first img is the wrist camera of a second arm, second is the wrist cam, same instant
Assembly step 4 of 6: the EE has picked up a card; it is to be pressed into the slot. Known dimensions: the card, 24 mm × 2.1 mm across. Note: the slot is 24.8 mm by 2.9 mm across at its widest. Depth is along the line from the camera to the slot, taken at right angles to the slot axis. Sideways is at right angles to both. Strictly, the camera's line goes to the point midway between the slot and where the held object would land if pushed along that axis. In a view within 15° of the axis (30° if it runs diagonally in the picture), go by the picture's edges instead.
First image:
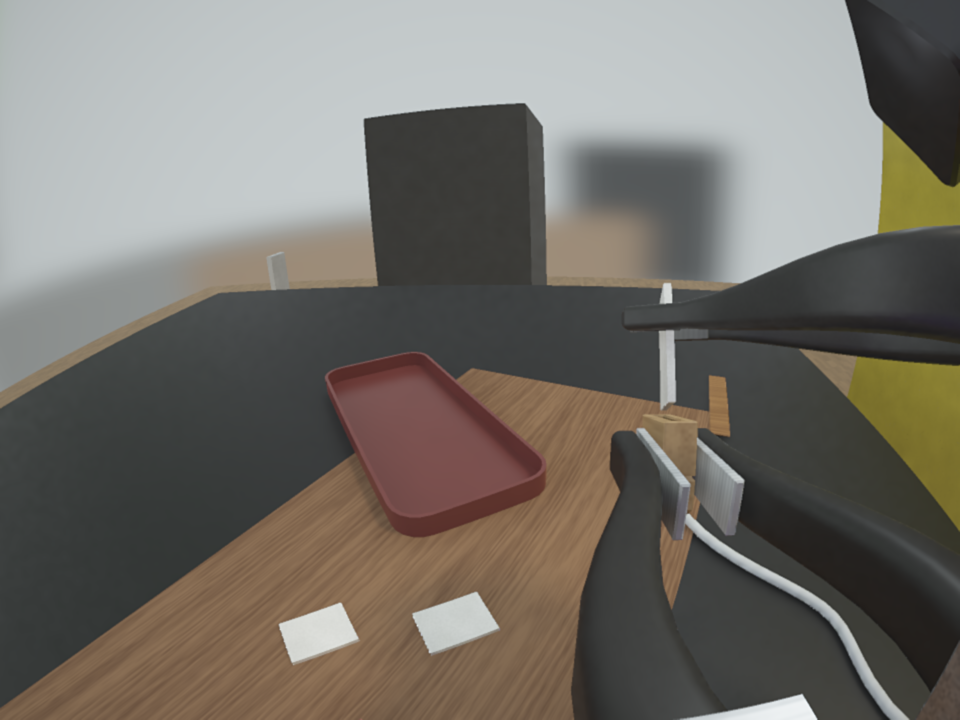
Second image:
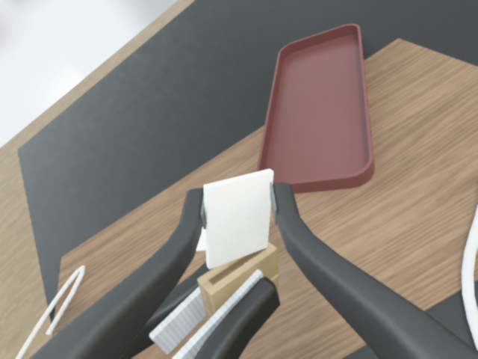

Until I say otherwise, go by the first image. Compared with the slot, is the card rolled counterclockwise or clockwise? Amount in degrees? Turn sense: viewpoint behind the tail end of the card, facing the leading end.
8 degrees clockwise
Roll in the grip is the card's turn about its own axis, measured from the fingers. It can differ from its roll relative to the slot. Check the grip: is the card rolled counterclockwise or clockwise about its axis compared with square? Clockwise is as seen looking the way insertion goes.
counterclockwise
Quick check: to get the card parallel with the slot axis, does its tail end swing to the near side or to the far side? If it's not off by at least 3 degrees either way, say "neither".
near side
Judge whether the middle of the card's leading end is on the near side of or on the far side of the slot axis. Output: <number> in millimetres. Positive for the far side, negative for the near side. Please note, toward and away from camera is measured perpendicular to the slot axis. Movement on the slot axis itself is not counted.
0.2
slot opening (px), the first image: (667, 417)
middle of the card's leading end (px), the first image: (667, 406)
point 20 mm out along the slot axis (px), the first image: (667, 345)
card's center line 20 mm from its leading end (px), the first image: (666, 337)
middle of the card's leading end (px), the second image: (238, 256)
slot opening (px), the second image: (238, 262)
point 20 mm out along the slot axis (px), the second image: (232, 220)
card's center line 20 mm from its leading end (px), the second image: (239, 209)
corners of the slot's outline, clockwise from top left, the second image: (208, 278), (261, 243), (266, 247), (213, 284)
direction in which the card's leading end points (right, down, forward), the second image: [-0.01, 0.89, 0.45]
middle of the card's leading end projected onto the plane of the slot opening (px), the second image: (239, 262)
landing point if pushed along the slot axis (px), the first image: (667, 417)
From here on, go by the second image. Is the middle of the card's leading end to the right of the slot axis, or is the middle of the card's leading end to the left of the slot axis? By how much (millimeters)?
0.1 mm right
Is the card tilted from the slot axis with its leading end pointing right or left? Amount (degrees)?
7 degrees left
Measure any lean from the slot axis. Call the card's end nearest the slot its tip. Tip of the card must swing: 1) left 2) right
2
